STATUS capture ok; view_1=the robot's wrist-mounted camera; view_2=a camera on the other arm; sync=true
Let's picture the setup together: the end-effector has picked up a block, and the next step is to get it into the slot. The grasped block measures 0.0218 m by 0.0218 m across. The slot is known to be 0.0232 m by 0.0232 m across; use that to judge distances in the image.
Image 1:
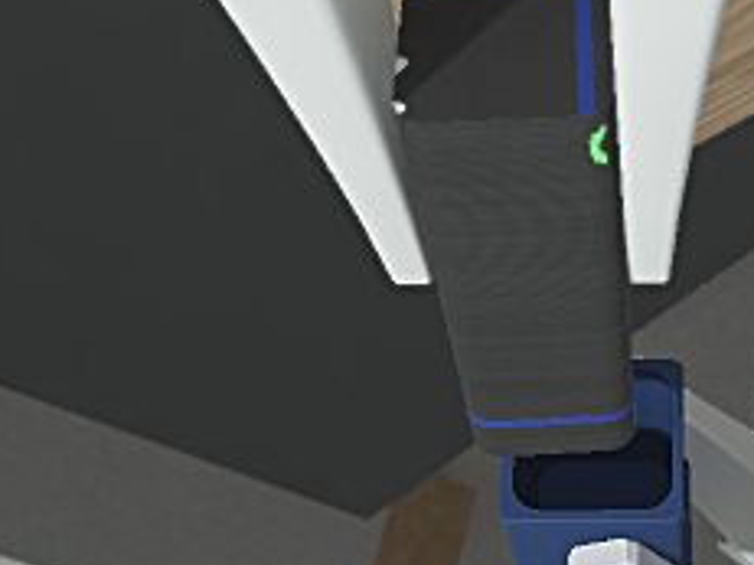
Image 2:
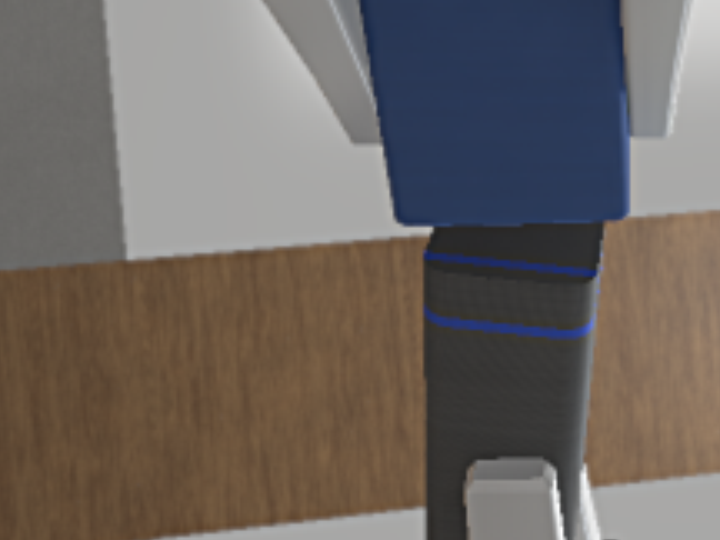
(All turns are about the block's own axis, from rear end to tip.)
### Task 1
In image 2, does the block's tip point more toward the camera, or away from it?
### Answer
Toward
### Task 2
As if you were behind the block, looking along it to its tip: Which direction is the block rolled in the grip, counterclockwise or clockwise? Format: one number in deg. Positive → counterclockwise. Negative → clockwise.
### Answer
3
